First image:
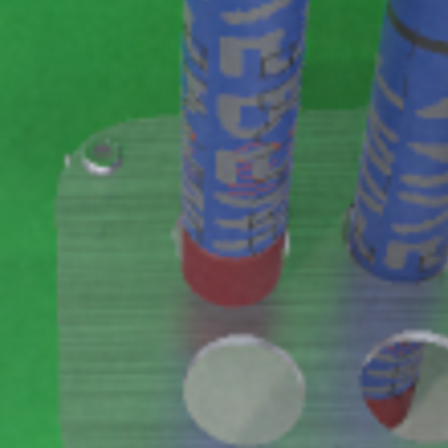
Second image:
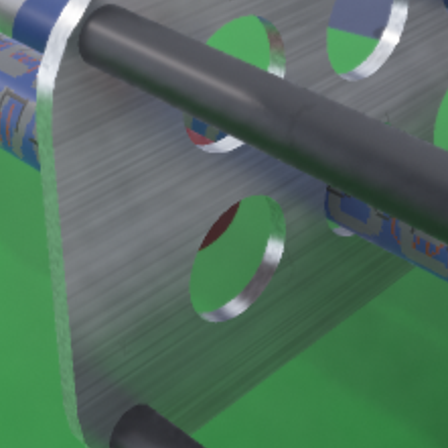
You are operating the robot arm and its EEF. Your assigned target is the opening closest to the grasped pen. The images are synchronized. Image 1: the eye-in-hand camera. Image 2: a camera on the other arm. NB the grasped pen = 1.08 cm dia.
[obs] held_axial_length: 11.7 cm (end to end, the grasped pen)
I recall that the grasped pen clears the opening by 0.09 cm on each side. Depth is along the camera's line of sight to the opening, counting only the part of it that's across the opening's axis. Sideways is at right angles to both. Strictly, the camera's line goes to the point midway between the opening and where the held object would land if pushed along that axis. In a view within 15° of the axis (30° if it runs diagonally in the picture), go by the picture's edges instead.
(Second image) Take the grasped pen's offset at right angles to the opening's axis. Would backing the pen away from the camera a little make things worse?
No
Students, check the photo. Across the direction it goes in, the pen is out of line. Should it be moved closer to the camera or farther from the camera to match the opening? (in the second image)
Farther
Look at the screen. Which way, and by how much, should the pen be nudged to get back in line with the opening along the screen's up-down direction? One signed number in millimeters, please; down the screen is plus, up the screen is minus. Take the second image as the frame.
+2.8 mm
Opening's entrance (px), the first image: (231, 238)
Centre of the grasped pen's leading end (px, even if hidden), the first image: (230, 267)
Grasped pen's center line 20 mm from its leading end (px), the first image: (236, 169)
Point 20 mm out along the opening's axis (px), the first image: (236, 139)
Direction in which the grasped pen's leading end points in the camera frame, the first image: [0.14, 0.57, 0.81]
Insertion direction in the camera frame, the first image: [0.14, 0.57, 0.81]
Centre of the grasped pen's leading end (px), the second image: (209, 205)
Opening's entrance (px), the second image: (224, 250)
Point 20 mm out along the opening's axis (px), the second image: (90, 171)
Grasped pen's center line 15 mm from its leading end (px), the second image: (106, 147)
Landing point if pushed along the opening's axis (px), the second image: (220, 211)
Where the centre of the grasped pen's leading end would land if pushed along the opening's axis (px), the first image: (230, 273)
